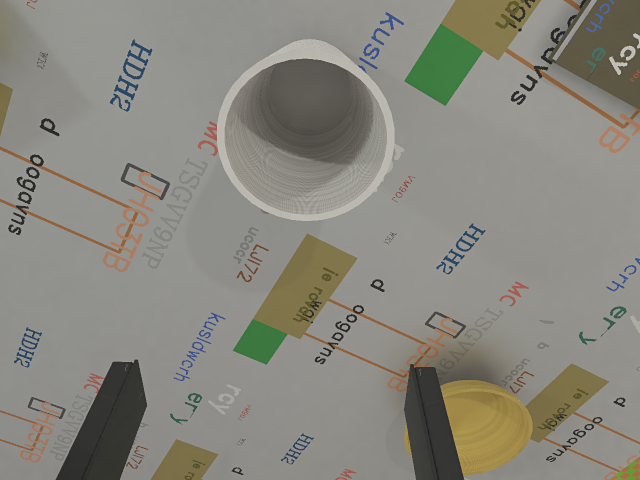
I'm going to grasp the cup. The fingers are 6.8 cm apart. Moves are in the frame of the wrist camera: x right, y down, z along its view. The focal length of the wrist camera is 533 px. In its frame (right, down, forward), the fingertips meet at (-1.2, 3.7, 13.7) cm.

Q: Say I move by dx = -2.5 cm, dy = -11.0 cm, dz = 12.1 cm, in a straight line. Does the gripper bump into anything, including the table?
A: No

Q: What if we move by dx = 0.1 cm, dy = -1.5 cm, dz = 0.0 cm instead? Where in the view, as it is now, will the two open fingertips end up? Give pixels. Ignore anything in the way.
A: (147, 322) and (411, 327)

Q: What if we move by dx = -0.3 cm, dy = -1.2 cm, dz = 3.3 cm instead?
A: (169, 316) and (382, 320)
